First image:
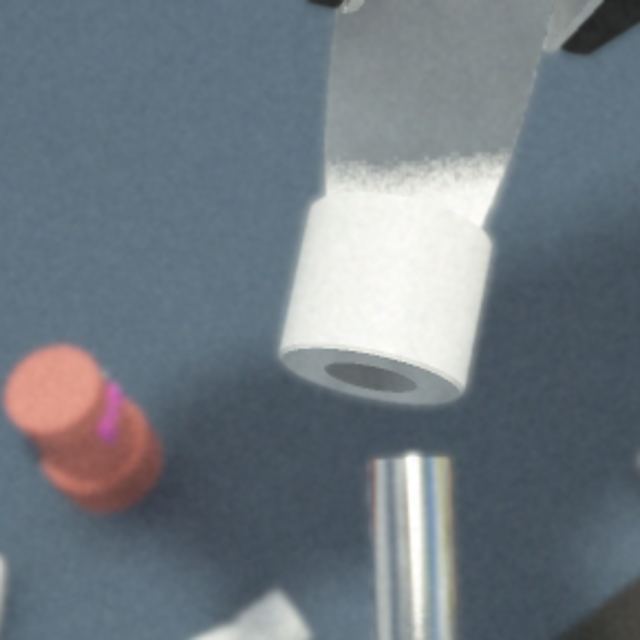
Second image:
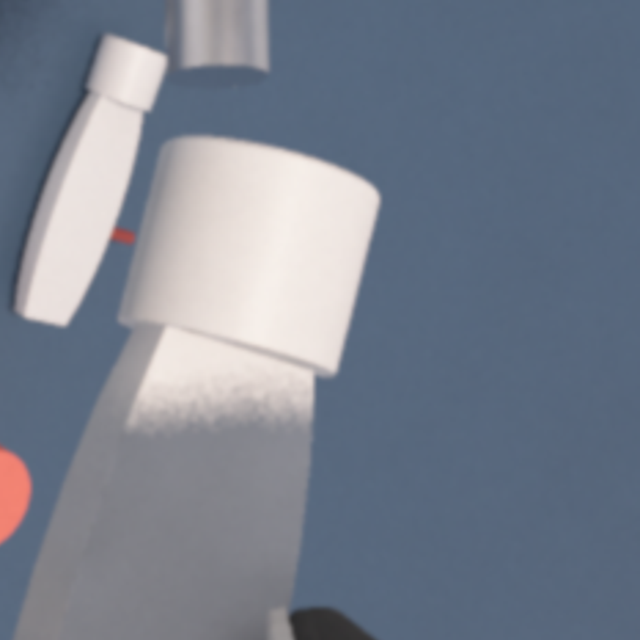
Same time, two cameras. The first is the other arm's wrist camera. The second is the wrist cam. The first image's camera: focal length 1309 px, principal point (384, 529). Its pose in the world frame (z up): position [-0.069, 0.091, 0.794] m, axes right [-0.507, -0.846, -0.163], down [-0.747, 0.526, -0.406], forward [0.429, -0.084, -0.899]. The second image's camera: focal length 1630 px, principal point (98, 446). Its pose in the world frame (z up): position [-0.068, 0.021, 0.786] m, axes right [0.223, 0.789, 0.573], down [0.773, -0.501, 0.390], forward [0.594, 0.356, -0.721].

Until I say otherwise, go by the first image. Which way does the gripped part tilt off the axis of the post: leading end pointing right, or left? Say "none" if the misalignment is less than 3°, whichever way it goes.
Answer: Left
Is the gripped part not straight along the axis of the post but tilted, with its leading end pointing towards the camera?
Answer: Yes
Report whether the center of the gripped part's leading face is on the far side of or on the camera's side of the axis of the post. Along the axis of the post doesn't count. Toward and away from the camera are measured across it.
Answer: Camera's side
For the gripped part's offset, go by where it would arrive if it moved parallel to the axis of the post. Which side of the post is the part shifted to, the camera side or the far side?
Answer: The camera side, 2 mm.
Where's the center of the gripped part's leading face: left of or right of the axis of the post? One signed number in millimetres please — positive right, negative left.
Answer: -3
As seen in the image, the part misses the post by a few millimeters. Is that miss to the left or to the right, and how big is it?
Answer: To the left, 3 mm
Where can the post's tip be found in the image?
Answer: (408, 459)
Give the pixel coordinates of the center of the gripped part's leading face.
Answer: (370, 378)
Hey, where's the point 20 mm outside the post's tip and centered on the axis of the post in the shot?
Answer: (399, 205)
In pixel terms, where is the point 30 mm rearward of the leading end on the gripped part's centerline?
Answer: (443, 19)
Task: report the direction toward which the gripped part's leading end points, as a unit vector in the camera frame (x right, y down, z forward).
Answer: [-0.19, 0.97, -0.13]
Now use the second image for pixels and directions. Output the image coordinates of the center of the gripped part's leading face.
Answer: (270, 170)
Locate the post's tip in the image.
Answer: (217, 77)
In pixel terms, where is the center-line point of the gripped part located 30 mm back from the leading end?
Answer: (157, 616)
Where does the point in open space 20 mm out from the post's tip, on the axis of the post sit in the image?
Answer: (222, 381)
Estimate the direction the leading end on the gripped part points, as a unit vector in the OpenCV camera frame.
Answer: [0.25, -0.97, 0.01]
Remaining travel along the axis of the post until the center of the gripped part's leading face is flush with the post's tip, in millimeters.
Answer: 6 mm
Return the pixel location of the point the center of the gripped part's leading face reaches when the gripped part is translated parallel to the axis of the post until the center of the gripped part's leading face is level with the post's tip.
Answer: (269, 74)
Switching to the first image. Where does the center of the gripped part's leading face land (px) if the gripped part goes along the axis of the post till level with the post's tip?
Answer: (373, 459)
